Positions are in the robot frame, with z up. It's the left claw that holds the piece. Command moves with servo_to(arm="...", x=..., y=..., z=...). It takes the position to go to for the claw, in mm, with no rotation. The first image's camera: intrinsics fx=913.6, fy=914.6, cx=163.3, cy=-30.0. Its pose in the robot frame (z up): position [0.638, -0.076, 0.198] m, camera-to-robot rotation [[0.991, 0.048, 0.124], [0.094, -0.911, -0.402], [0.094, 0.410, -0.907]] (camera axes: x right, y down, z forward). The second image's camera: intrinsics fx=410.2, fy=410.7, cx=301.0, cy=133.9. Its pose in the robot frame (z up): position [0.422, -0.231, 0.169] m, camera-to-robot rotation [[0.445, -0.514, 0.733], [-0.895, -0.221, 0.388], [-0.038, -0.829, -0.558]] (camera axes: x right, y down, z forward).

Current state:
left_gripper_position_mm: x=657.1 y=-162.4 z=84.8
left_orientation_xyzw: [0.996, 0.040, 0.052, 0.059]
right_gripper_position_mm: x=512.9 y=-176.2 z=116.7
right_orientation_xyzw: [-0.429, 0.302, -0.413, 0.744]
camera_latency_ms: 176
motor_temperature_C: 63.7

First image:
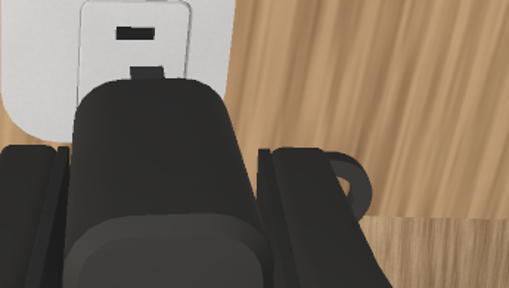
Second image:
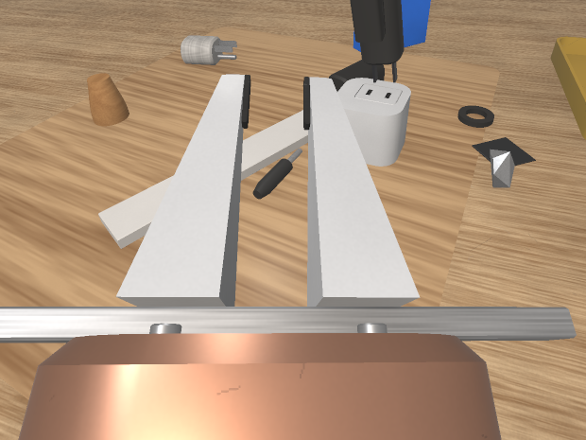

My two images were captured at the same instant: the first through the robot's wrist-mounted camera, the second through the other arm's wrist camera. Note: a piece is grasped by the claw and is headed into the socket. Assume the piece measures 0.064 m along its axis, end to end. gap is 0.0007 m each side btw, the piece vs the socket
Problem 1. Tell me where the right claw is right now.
x=512.9 y=-176.2 z=116.7
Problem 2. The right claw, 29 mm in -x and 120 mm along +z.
servo_to(arm="right", x=483.9, y=-176.2, z=236.7)
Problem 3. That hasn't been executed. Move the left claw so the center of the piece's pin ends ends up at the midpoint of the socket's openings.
servo_to(arm="left", x=654.9, y=-159.1, z=75.8)
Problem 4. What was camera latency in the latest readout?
176 ms
